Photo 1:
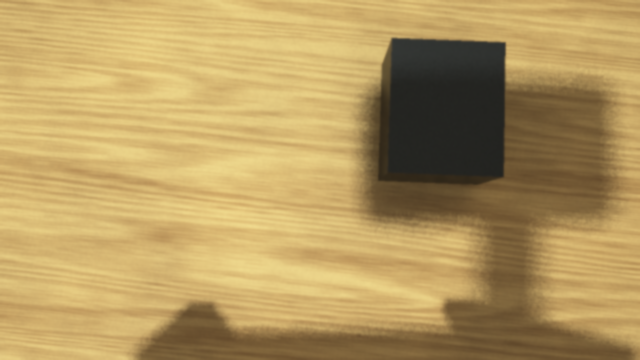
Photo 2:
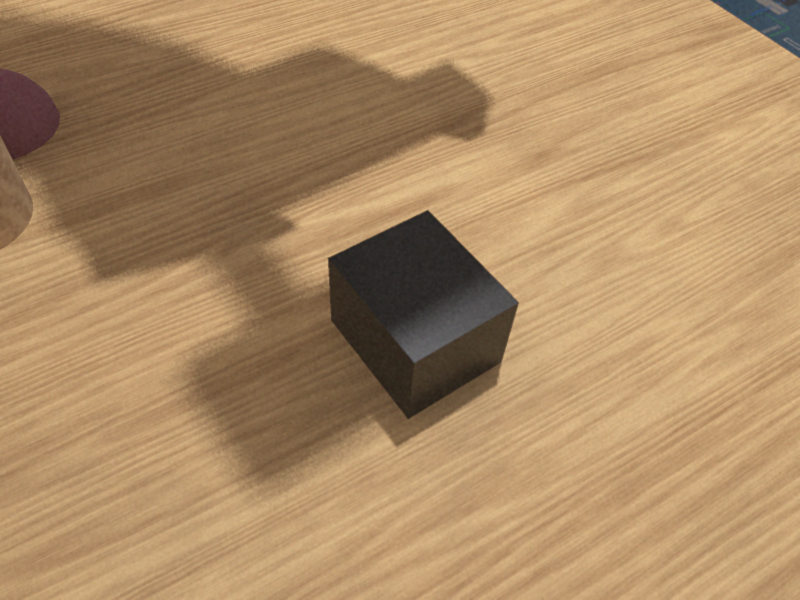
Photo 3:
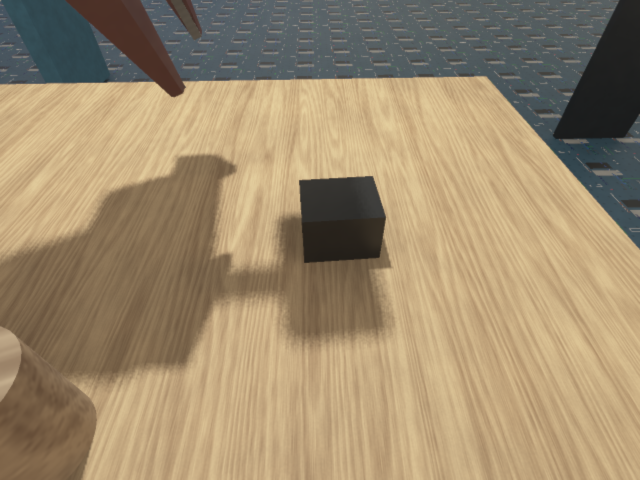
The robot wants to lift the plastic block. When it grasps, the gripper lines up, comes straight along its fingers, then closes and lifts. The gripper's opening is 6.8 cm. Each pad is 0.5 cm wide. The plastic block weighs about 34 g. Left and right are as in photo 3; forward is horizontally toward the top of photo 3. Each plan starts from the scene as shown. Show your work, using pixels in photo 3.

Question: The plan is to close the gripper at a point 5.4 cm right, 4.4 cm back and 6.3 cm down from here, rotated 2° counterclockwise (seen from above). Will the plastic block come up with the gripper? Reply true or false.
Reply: Open fingertips: [297, 181] and [316, 269]
Their height above the table: 1.7 cm
Way in: clear.
The fingers overlap it by 1.2 cm from their tips.
Width at the pads: 3.3 cm
Once gripped, the pads press on it head-on.
Weight: about 34 g
Center of mass: [339, 218]
The pads can hold that.
Answer: true

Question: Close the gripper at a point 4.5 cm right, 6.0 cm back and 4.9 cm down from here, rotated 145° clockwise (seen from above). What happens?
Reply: Open fingertips: [241, 187] and [334, 260]
Their height above the table: 3.1 cm
Way in: clear.
Between the pads: nothing. They close 0.5 cm to the side of it.
Answer: The fingers miss it, and close on air.

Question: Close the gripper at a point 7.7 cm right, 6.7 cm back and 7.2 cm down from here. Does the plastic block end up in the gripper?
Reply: Open fingertips: [340, 217] and [368, 324]
Their height above the table: 0.9 cm
Way in: a finger hits the plastic block at [322, 189].
Answer: No

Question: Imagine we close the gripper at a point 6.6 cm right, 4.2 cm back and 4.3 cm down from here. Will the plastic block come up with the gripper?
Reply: Open fingertips: [319, 148] and [341, 233]
Their height above the table: 3.7 cm
Way in: clear.
Between the pads: nothing. They close 0.8 cm short of it.
Answer: No

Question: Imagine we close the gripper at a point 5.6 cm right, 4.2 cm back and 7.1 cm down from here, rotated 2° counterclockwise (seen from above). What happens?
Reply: Open fingertips: [301, 189] and [320, 276]
Their height above the table: 0.9 cm
Way in: clear.
The fingers overlap it by 2.0 cm from their tips.
Width at the pads: 3.3 cm
Once gripped, the pads press on it head-on.
Weight: about 34 g
Center of mass: [339, 218]
The pads can hold that.
Answer: It's held firmly, and lifts cleanly.
